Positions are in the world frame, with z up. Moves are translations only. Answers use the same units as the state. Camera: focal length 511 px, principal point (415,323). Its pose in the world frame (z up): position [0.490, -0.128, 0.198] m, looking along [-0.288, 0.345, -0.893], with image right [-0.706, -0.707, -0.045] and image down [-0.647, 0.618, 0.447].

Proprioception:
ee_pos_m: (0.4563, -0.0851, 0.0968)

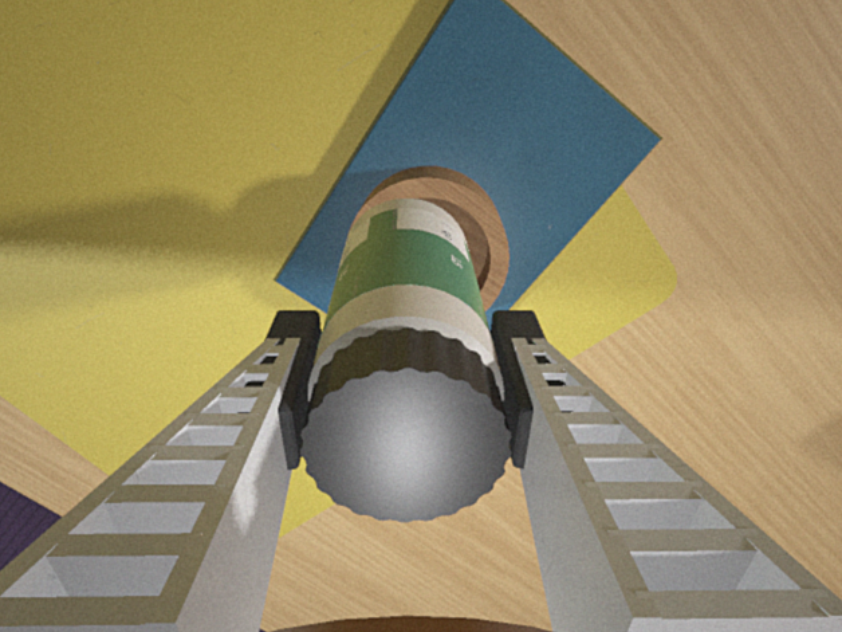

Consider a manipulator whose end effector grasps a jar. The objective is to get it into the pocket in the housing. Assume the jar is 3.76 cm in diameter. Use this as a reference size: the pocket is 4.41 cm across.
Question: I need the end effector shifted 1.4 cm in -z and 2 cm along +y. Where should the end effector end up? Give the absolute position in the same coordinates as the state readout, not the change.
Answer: (0.4563, -0.0651, 0.0828)
